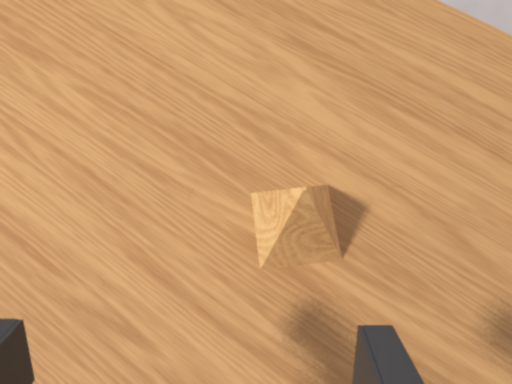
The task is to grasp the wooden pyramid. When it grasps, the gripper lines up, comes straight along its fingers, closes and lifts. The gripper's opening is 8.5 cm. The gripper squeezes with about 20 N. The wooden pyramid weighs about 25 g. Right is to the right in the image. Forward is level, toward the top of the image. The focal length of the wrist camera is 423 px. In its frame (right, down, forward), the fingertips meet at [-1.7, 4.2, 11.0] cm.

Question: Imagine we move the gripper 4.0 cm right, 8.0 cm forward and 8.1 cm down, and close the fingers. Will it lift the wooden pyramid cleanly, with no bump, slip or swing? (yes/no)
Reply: yes
